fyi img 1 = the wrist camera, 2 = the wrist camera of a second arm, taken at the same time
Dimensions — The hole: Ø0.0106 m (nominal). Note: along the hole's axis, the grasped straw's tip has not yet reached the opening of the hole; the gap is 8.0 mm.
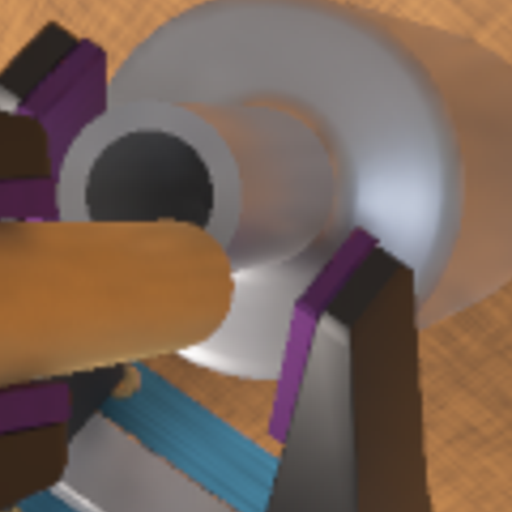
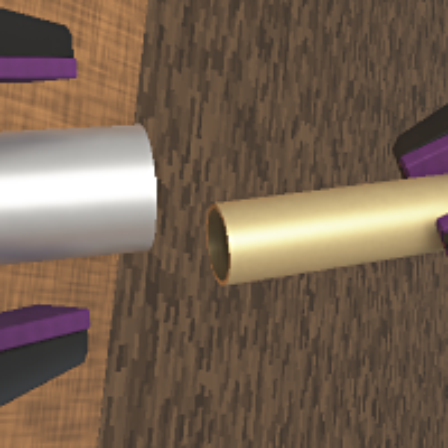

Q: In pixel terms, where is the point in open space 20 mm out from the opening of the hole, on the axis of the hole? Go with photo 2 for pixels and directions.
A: x=300, y=176
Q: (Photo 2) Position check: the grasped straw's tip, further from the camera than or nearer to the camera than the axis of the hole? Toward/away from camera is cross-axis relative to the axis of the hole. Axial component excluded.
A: nearer
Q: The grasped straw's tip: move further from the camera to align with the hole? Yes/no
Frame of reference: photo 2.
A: yes
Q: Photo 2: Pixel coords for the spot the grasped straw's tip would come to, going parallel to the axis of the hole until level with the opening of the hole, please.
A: x=151, y=251
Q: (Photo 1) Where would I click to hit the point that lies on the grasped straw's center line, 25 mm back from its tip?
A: x=35, y=300
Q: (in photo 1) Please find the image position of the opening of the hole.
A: x=149, y=195
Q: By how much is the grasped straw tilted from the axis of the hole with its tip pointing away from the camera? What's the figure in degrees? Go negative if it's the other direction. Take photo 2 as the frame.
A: -1
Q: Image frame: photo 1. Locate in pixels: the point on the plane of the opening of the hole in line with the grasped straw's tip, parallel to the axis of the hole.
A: x=202, y=278
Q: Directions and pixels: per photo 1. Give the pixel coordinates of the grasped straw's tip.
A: x=170, y=286
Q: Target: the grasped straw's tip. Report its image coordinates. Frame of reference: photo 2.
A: x=217, y=244
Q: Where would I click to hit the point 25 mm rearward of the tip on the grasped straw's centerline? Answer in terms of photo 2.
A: x=404, y=217
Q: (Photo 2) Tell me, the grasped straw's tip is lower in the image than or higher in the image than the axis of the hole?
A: lower
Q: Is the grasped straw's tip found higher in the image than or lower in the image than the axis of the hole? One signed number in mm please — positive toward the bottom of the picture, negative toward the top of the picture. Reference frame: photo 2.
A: 7.5
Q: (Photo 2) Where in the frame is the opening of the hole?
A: x=143, y=187
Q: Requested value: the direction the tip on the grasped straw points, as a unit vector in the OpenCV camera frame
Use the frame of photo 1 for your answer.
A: [0.12, 0.02, 0.99]
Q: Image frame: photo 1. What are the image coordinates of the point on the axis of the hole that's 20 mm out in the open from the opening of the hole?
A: x=55, y=204
